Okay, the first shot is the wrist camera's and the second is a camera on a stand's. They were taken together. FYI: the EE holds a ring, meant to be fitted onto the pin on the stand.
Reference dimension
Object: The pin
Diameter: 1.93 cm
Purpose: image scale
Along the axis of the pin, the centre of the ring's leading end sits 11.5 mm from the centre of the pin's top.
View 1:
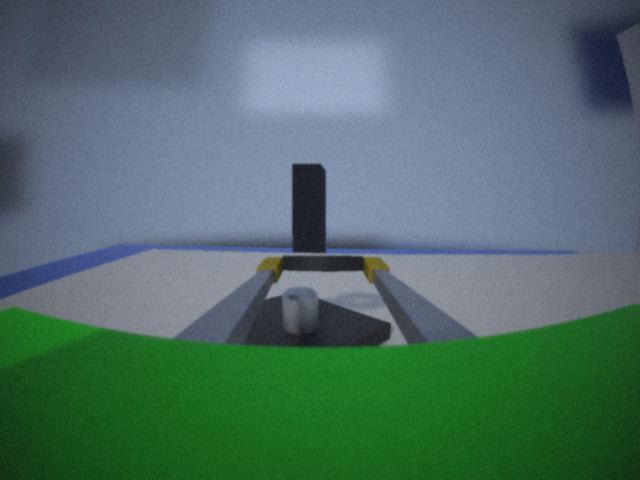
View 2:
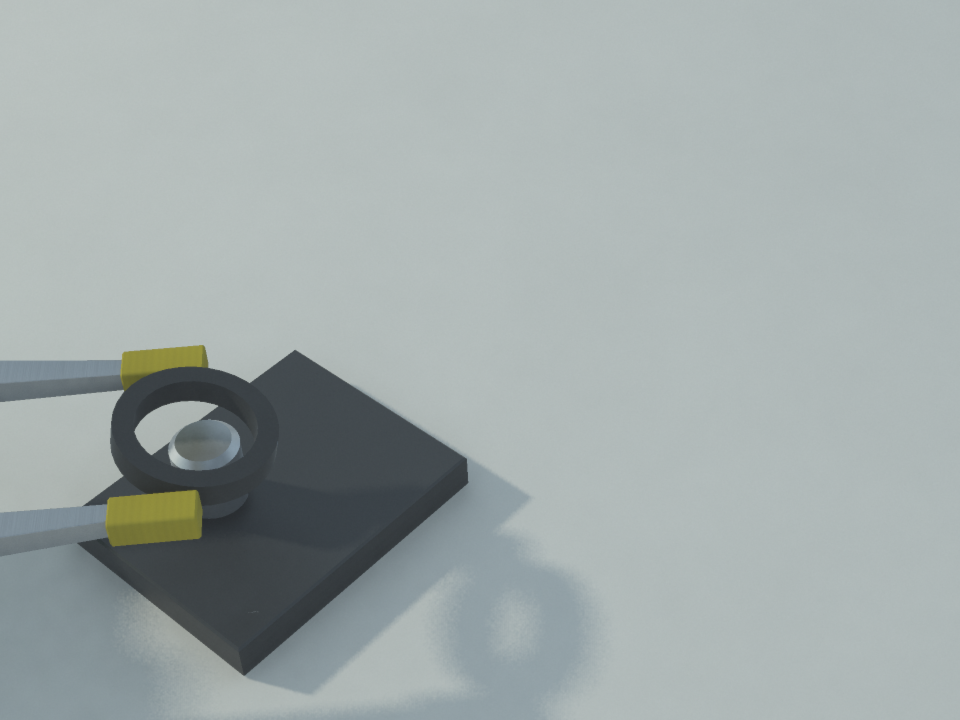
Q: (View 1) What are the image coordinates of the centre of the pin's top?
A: [299, 290]
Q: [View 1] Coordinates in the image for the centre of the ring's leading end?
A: [322, 270]
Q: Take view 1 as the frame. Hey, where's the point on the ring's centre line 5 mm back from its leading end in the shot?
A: [322, 260]
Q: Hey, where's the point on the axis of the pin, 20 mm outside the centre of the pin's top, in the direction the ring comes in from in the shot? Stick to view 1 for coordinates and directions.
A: [299, 254]
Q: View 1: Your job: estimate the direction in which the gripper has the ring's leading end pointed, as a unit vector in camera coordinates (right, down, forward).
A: [-0.01, 1.00, -0.07]
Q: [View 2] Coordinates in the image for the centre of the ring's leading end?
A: [194, 444]
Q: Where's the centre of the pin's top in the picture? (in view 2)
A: [203, 440]
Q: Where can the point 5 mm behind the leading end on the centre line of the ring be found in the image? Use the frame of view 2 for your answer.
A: [195, 431]
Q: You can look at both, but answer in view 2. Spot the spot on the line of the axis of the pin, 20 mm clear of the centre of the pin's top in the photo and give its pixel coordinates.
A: [191, 387]
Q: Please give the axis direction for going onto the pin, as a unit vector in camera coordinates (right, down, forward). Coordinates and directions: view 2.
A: [0.03, 0.72, 0.69]
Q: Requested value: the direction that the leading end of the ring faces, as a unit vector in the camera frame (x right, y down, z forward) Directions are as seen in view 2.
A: [-0.19, 0.72, 0.67]
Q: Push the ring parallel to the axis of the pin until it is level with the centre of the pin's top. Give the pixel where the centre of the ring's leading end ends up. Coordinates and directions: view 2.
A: [200, 474]
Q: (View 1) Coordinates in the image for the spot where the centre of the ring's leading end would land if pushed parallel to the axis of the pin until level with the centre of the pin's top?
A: [322, 291]
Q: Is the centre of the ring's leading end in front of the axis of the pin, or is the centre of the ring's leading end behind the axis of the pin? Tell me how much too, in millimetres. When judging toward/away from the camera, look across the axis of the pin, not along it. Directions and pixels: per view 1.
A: 0.6 mm in front
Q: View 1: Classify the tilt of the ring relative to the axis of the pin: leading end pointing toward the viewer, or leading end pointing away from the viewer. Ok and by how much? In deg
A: 13° toward
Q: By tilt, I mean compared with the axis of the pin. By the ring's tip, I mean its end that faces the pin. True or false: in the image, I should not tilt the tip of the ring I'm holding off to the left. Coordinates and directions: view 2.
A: True
